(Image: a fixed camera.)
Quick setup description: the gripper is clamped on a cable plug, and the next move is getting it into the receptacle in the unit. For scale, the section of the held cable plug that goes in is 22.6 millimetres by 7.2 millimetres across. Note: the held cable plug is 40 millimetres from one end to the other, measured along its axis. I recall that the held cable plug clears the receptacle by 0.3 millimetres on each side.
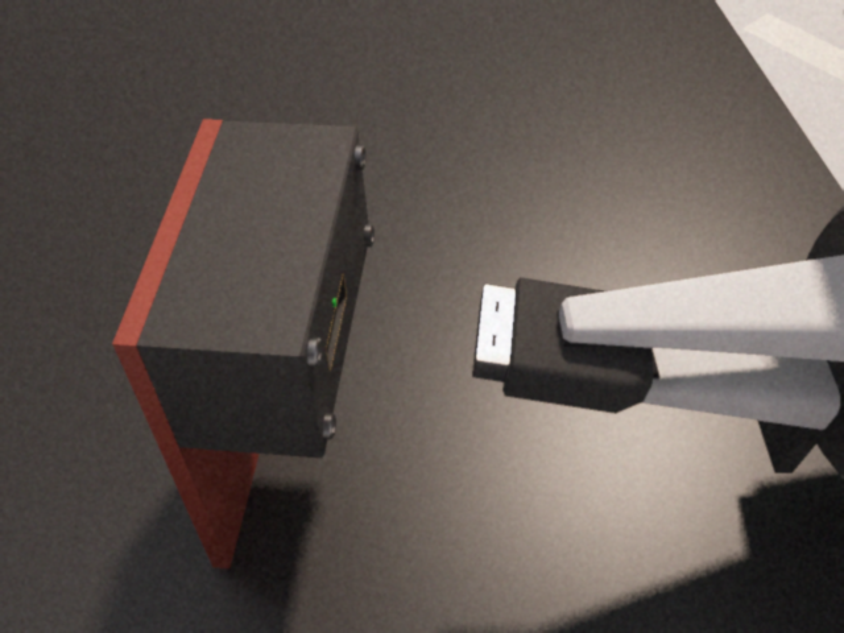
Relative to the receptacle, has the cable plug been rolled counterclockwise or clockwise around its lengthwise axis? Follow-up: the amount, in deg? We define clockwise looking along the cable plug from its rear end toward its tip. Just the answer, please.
counterclockwise, 1.7°
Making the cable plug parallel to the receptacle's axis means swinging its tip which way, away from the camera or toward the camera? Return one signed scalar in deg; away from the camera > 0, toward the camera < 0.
6.2
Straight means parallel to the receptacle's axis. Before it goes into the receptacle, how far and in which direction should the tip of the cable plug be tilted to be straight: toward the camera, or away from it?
6.2° away from the camera
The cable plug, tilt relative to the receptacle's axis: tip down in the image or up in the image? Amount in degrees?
up, 5.4°
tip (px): (477, 330)
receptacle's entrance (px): (336, 321)
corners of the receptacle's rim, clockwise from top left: (343, 274), (346, 295), (330, 369), (326, 349)
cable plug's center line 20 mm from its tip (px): (561, 343)
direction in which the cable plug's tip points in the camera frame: [-0.99, -0.16, 0.00]
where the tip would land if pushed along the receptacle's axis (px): (336, 321)
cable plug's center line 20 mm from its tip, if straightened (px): (563, 335)
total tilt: 8.3°
